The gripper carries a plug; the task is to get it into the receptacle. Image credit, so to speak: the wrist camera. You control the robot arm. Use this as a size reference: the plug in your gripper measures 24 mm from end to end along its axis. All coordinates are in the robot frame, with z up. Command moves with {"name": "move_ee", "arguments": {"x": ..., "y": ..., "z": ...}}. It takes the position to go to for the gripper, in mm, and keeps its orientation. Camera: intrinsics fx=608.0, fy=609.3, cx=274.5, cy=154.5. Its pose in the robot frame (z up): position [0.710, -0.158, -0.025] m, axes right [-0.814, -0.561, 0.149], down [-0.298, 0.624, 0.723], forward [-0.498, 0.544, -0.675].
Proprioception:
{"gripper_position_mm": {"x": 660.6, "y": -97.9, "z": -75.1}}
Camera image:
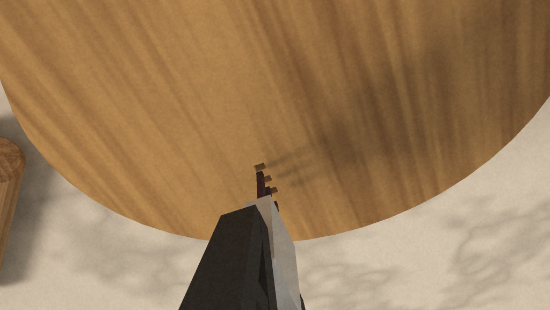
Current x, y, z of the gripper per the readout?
{"x": 660.6, "y": -97.9, "z": -75.1}
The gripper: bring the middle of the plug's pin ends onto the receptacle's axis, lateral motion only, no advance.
{"name": "move_ee", "arguments": {"x": 660.5, "y": -98.1, "z": -75.1}}
